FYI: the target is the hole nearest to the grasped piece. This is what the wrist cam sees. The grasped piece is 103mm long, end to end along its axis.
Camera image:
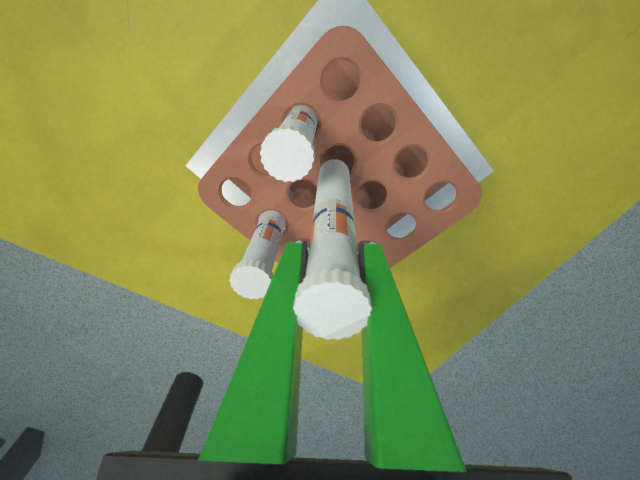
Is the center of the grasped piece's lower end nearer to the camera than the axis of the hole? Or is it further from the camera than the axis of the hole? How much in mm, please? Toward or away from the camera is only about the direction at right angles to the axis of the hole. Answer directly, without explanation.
3.1 mm further
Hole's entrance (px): (338, 162)
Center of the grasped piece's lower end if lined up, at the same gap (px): (338, 167)
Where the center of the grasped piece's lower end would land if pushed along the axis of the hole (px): (334, 167)
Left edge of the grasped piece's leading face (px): (320, 173)
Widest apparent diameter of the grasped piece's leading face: 27 px
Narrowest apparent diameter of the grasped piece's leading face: 26 px
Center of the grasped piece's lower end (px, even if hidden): (334, 173)
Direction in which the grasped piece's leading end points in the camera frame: [0.04, -0.52, 0.85]
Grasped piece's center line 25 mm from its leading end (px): (333, 191)
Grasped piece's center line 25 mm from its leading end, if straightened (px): (333, 191)
